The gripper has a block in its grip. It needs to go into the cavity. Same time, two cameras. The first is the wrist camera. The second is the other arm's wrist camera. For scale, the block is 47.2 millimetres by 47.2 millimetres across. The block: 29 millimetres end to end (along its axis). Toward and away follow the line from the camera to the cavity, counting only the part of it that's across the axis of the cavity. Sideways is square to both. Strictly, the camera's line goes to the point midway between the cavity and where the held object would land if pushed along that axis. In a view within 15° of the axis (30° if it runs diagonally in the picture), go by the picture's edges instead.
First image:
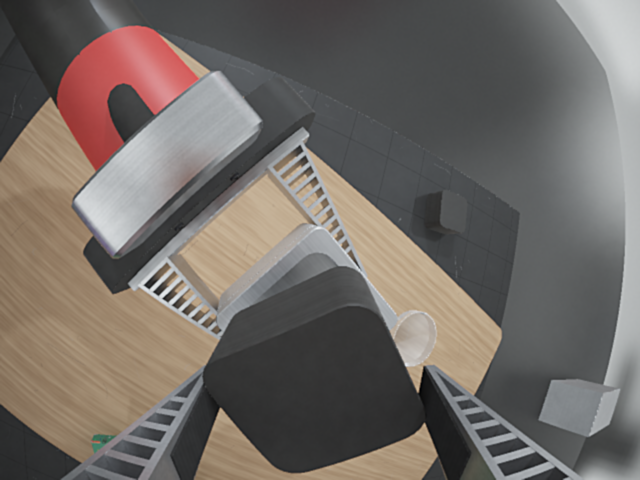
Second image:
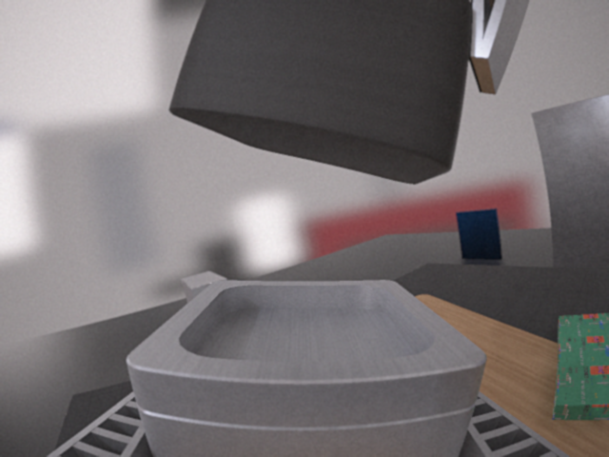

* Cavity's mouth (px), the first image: (312, 323)
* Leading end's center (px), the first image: (318, 350)
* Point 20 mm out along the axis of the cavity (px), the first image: (324, 341)
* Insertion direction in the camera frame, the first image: [-0.23, -0.10, 0.97]
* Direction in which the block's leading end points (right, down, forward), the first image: [0.00, -0.20, 0.98]
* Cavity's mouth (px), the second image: (306, 311)
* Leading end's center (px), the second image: (316, 152)
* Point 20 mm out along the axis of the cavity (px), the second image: (306, 227)
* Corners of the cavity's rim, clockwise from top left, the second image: (227, 284), (381, 284), (450, 350), (163, 352)
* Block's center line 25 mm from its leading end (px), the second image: (342, 44)
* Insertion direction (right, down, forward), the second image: [0.00, 1.00, 0.06]
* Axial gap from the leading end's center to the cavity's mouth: 36 mm
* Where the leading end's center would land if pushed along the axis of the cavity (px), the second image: (315, 323)
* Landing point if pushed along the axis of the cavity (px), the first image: (298, 314)
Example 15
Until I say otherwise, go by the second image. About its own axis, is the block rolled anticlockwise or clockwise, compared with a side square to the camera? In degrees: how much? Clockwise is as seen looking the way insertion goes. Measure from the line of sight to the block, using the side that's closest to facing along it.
Clockwise, 12 degrees
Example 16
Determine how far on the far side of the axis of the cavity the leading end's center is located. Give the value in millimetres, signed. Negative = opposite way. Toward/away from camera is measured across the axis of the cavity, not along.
-7
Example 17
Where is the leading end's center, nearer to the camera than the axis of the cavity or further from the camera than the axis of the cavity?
Nearer
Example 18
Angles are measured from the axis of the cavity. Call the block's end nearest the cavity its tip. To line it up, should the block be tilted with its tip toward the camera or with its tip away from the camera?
Tilt it 4° with its tip toward the camera.
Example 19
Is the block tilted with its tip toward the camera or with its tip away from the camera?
It's tilted 4° with its tip away from the camera.
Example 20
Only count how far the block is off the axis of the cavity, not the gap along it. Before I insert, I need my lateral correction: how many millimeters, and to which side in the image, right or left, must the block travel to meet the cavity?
2 mm, left
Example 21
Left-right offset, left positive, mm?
-2 mm
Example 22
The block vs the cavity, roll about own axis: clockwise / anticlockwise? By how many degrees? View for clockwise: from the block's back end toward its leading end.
Clockwise, 13 degrees
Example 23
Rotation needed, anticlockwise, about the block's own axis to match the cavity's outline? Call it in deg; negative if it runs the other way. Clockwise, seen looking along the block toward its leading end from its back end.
+13
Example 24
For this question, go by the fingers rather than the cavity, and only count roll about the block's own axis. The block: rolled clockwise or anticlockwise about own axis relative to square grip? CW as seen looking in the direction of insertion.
Anticlockwise
